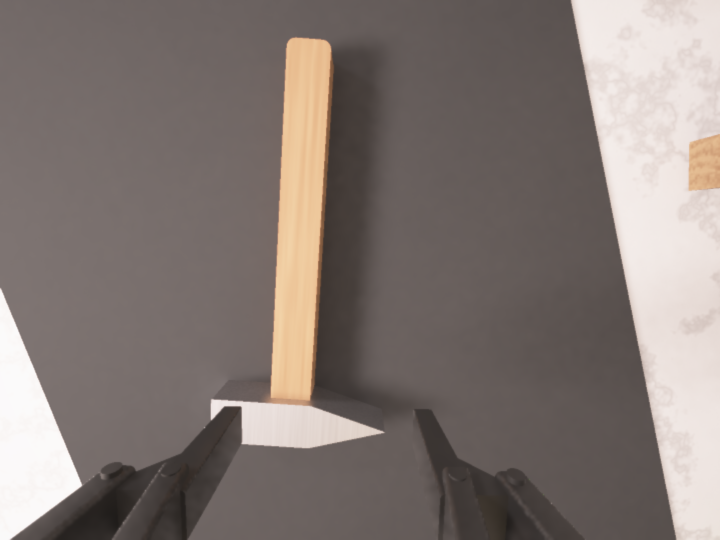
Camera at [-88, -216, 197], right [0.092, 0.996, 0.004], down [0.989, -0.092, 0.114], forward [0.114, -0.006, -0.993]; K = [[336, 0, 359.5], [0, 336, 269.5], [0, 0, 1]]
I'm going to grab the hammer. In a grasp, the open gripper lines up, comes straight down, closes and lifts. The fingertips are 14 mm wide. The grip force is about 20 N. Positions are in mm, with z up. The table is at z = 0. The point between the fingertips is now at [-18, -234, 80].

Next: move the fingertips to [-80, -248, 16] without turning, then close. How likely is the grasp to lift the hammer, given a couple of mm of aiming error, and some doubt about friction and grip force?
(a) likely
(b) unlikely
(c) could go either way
c

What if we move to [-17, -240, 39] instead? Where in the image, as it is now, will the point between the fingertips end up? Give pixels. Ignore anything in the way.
[321, 379]

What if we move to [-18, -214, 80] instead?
[380, 421]
